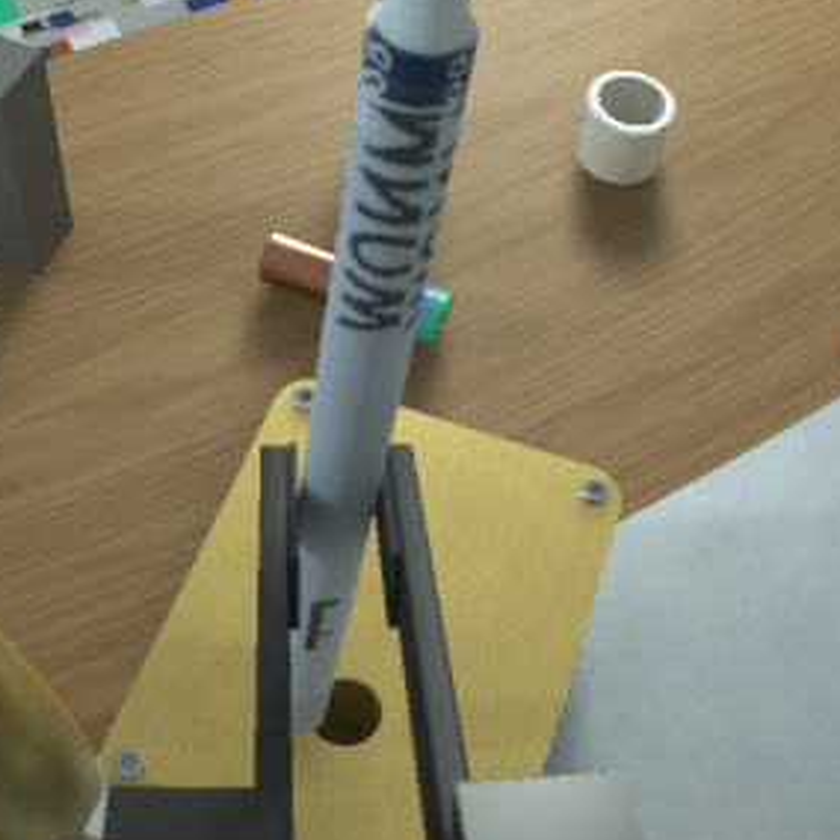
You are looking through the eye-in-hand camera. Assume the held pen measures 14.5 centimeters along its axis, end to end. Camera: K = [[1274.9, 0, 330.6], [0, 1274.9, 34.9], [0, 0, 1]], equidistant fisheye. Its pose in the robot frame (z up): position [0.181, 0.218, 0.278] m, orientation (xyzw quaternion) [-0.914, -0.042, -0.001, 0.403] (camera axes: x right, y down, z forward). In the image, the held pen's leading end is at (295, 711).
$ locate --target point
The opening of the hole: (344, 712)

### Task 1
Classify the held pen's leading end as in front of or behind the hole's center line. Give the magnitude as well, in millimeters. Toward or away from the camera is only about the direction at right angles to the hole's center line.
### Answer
in front, 3.7 mm
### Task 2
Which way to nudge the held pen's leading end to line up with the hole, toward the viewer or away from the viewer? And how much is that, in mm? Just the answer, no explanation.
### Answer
away, 3.7 mm
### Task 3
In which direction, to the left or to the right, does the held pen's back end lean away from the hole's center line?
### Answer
right
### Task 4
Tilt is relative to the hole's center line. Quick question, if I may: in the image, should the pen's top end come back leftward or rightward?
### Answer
It should come back 3° leftward.
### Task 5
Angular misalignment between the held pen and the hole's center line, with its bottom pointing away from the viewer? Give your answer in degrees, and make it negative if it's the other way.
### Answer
-7
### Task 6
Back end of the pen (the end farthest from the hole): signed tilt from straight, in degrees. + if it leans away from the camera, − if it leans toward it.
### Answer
7°
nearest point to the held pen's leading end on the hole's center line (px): (347, 694)
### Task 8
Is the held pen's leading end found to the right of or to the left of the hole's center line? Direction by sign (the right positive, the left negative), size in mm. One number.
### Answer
-7.8
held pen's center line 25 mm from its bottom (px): (309, 642)
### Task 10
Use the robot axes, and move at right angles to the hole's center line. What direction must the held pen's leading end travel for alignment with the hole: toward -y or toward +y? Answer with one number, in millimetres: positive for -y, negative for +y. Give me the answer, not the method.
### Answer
-3.6
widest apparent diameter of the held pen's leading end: 46 px
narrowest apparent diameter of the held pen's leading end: 40 px
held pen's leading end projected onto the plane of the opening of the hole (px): (295, 727)
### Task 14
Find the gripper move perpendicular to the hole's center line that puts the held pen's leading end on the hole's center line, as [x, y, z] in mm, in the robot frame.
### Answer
[7.8, 3.6, 0.0]
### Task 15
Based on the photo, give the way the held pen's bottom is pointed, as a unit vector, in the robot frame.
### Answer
[-0.05, -0.12, -0.99]
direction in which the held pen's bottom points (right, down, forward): [-0.10, 0.81, 0.58]
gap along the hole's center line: 9.8 mm
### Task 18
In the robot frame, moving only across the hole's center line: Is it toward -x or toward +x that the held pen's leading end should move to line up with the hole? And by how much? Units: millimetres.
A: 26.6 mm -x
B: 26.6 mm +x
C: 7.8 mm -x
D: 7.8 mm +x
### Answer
D
